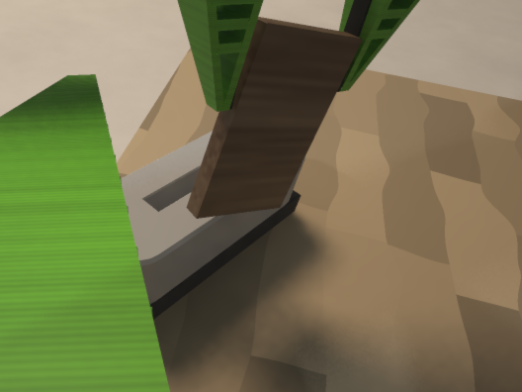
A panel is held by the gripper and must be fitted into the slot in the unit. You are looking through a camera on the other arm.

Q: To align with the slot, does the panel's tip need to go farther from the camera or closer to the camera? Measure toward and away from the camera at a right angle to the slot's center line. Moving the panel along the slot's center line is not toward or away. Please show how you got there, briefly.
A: Lower end at (235, 208), slot at (189, 182)
Gap along the axis ≈ 4.9 mm
Pushed straight in, it lands at (232, 217)
Its miss has a component of 26.2 px closer to the camera
Scale that way ≈ 1.79 px/mm
Offset = 26.2 / 1.79 = 14.6 mm
Final answer: farther
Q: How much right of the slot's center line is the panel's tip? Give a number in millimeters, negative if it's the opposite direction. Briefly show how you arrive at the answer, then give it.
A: Lower end at (235, 208), slot at (189, 182)
Gap along the axis ≈ 4.9 mm
Pushed straight in, it lands at (232, 217)
Its miss has a component of 49.5 px right
Scale that way ≈ 2.69 px/mm
Offset = 49.5 / 2.69 = 18.4 mm
Final answer: 18.4
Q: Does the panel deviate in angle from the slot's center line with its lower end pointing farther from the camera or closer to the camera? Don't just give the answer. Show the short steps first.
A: If it were straight, the panel would be seen about 48° from end-on
It's seen about 61° from end-on
Its top leans 61 - 48 = 13° farther from the camera, so its lower end points closer to the camera
Final answer: closer
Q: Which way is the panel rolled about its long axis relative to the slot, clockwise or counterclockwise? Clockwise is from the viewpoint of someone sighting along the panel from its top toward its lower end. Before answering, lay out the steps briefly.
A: Across its lower end, its midline runs from (230, 202) to (240, 213)
Matched to the slot, that would run from (228, 203) to (242, 212)
So it's rolled about 15° clockwise
Final answer: clockwise
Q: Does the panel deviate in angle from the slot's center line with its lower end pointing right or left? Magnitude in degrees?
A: left, 7 degrees
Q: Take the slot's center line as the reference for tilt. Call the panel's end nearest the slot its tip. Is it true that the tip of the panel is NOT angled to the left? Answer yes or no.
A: no
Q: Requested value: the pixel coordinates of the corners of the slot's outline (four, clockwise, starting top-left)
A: (144, 198), (216, 157), (230, 167), (158, 210)
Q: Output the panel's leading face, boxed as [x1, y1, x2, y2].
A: [186, 198, 279, 219]
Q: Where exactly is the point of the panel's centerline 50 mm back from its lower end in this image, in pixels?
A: (294, 67)
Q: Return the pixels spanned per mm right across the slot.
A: 2.6
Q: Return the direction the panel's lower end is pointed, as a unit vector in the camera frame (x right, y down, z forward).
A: [-0.24, 0.79, 0.56]
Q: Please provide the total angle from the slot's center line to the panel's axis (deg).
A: 14 degrees
